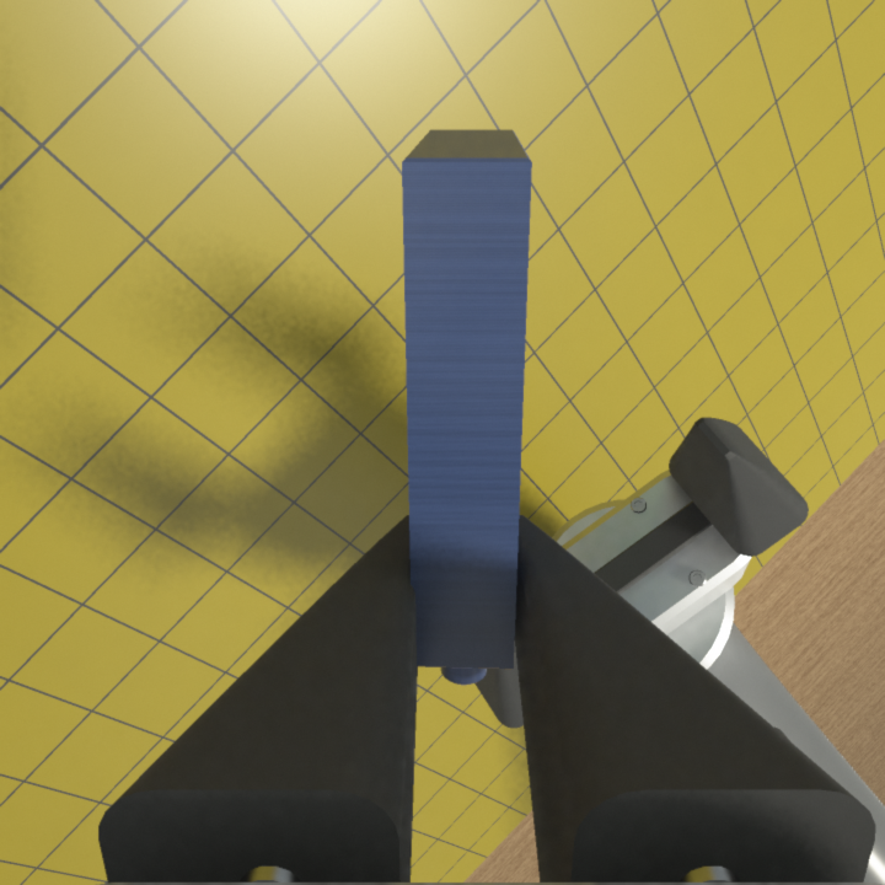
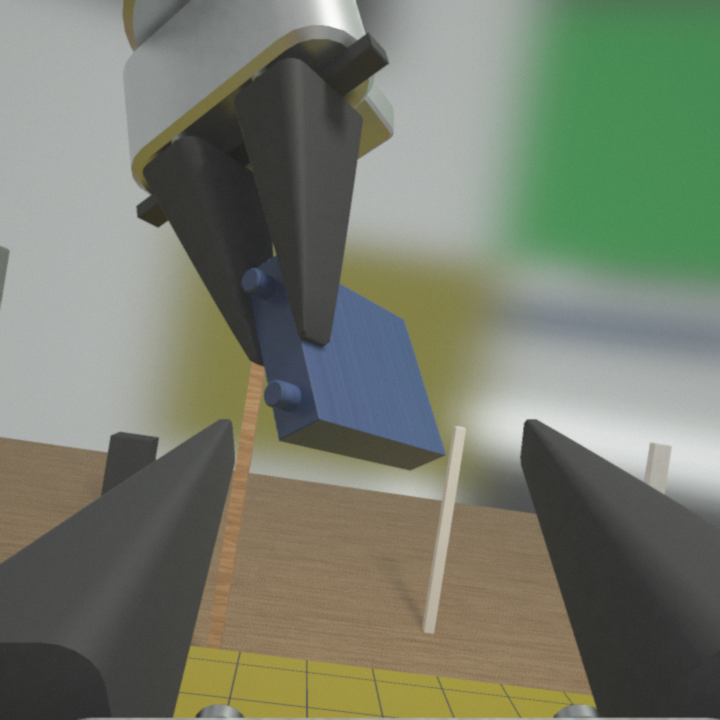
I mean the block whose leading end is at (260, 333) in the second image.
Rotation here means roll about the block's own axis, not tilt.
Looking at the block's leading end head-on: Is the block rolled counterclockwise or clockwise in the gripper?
Counterclockwise

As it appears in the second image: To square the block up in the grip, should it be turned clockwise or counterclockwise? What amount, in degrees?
2.3° clockwise

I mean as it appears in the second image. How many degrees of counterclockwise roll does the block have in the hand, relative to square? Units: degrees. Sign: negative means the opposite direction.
2.3

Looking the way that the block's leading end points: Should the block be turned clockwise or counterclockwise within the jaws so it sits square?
Counterclockwise
